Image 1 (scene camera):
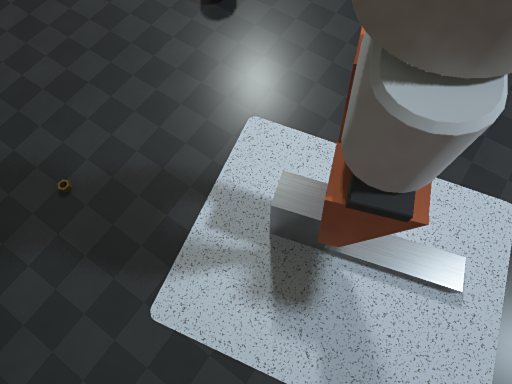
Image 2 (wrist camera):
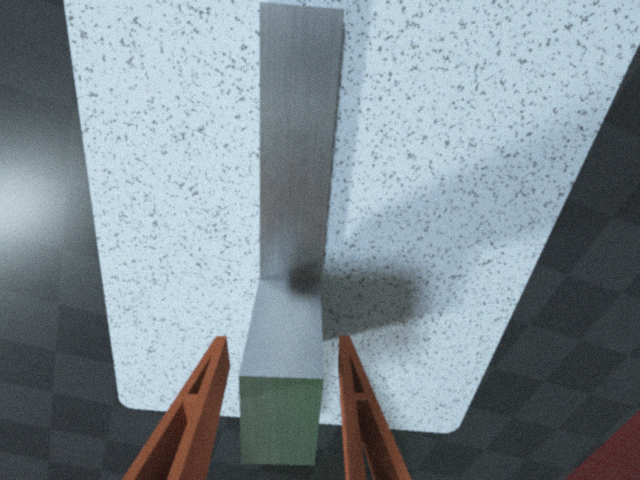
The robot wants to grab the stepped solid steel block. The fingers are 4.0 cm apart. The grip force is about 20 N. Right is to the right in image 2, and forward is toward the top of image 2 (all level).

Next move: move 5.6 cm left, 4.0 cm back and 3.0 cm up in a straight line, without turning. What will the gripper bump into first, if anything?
The stepped solid steel block
